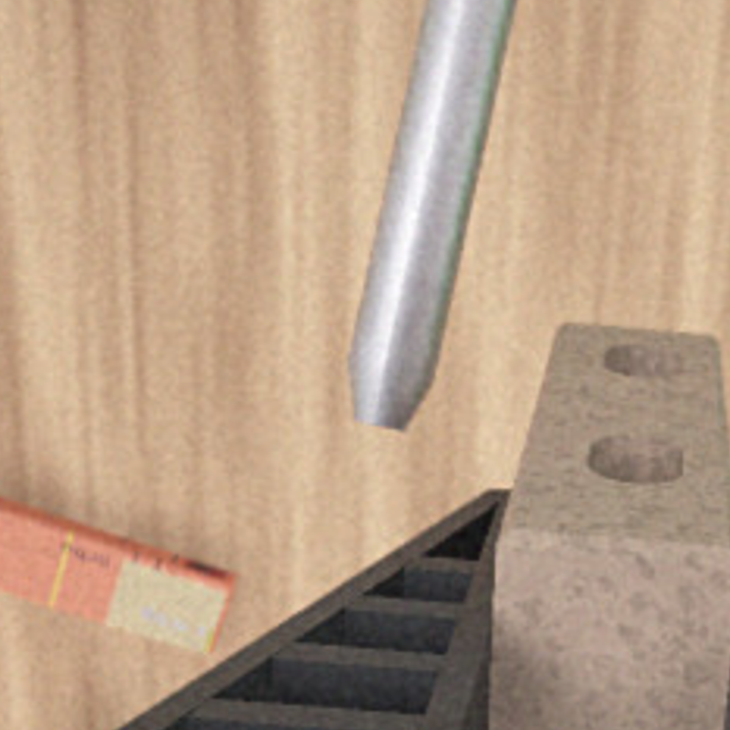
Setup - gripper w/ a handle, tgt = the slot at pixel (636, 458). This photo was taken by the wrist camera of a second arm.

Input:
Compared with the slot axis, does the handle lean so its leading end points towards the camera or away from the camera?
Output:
towards
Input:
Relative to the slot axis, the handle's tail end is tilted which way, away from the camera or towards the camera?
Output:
away
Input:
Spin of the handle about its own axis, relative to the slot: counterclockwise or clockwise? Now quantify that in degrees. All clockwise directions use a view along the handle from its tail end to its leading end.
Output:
counterclockwise, 1.0°
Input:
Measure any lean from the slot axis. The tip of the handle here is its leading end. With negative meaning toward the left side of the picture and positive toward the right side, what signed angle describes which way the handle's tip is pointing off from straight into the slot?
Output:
-10.0°
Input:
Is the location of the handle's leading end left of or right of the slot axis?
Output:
left
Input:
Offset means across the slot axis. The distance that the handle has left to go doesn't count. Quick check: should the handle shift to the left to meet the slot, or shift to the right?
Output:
It should shift to the right.
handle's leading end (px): [379, 426]
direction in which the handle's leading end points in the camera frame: [-0.23, 0.97, 0.06]
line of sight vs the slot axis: 70.6°
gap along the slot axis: 1 mm
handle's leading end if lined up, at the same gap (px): [637, 443]
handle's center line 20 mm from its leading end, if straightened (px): [381, 138]
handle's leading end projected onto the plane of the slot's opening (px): [379, 441]
